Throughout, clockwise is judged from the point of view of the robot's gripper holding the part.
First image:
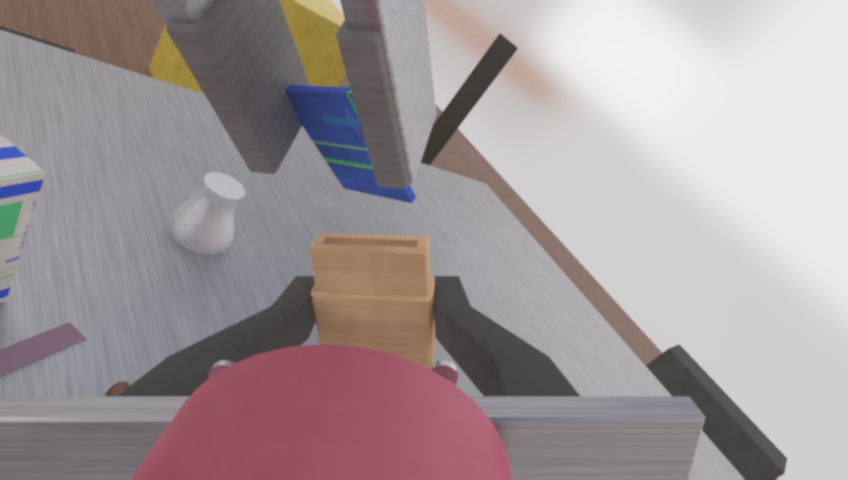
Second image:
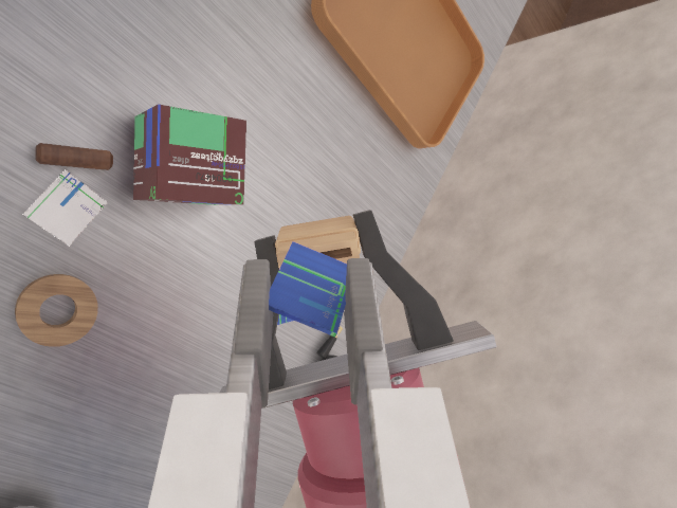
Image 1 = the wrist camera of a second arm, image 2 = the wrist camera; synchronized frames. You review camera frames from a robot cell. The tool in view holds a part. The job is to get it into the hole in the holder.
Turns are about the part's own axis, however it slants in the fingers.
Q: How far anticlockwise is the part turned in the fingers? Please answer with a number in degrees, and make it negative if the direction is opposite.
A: -18
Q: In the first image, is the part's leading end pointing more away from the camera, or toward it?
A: Away
